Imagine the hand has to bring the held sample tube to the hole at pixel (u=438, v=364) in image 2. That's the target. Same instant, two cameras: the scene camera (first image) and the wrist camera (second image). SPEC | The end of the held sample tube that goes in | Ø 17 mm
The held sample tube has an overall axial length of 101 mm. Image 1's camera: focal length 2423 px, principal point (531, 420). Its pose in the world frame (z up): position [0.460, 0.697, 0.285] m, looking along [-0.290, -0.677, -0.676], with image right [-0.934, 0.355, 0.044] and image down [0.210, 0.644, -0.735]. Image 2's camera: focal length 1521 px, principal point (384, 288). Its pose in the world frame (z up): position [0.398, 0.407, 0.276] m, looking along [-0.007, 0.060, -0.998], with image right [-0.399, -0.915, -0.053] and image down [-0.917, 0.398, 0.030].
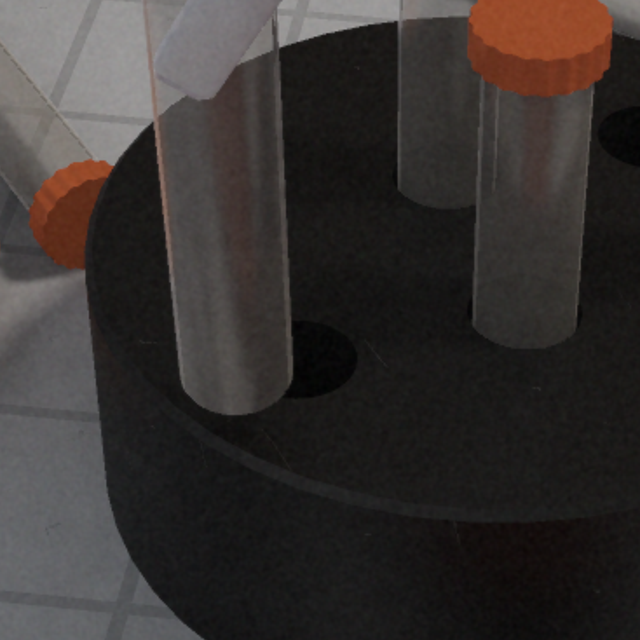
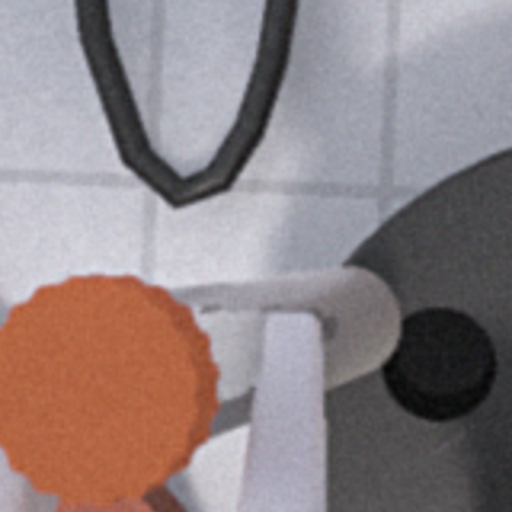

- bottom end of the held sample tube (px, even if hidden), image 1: (237, 374)
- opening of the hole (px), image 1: (298, 359)
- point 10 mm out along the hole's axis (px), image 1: (296, 310)
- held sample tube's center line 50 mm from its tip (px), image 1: (219, 141)
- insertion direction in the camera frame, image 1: [-0.04, 0.74, 0.68]
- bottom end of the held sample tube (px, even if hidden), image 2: (348, 320)
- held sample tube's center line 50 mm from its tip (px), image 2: (253, 346)
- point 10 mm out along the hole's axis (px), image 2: (437, 369)
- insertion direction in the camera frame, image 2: [0.05, -0.03, 1.00]
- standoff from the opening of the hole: 8.4 mm
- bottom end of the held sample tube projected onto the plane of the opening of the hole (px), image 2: (352, 318)
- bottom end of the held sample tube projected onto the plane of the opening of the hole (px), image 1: (239, 415)

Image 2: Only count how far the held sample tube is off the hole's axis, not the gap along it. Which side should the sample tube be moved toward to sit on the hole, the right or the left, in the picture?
right

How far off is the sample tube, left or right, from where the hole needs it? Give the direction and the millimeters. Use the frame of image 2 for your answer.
14.0 mm left

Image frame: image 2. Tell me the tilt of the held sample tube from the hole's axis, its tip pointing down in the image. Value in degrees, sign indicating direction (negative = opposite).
-1

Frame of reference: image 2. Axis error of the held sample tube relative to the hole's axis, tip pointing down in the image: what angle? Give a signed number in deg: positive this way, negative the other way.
-1

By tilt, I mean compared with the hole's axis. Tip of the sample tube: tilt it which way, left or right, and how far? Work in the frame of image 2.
9° to the left

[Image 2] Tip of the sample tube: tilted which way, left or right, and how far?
9° to the right

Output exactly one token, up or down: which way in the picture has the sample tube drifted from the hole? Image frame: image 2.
up

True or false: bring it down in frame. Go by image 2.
True

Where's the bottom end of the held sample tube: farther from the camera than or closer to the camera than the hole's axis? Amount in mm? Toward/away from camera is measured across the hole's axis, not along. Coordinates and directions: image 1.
closer, 12.7 mm

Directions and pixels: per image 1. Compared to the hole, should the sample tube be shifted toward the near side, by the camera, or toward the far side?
Toward the far side, 12.7 mm.
